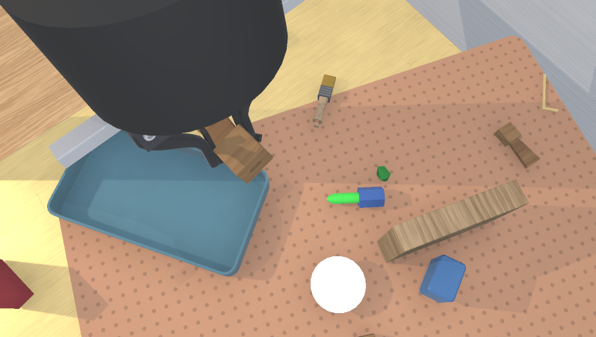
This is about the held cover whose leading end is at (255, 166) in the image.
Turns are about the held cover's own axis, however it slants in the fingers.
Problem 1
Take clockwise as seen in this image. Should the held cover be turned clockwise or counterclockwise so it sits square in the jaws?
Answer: clockwise
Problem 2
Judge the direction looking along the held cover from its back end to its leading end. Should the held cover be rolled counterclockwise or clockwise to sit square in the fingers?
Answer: counterclockwise
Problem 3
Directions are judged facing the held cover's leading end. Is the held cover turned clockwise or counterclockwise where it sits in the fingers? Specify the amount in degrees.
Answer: 14° counterclockwise
